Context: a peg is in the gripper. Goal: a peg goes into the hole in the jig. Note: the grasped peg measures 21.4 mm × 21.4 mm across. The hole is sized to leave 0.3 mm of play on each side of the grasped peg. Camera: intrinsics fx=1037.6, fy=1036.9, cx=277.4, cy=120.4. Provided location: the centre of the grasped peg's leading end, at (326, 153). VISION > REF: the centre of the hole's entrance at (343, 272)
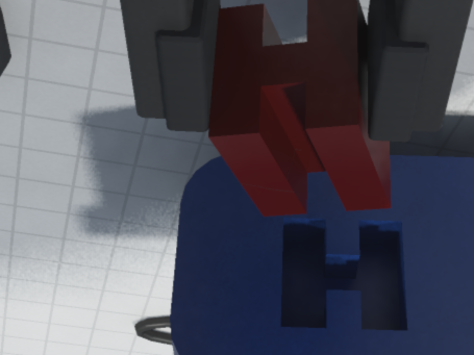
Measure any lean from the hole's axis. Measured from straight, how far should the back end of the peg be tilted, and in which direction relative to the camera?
12°, away from the camera

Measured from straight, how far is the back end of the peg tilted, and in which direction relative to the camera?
12°, toward the camera

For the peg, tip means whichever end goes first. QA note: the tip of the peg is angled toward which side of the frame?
Right

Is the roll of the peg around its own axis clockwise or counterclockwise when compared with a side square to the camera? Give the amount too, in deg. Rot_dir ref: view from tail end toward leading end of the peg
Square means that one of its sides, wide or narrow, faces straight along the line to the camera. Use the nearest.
23° clockwise

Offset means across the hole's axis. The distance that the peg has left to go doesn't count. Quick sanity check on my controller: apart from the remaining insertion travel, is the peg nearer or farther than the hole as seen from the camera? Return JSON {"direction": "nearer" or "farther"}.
{"direction": "farther"}

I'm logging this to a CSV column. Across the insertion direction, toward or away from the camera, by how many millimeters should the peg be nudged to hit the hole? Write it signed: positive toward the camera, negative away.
10.7
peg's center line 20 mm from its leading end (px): (300, 99)
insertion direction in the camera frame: [-0.02, 0.59, 0.80]
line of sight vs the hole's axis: 28°

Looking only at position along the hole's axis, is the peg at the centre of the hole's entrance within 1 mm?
no
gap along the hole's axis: 20.9 mm
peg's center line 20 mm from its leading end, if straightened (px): (334, 79)
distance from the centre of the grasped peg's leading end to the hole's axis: 12.0 mm
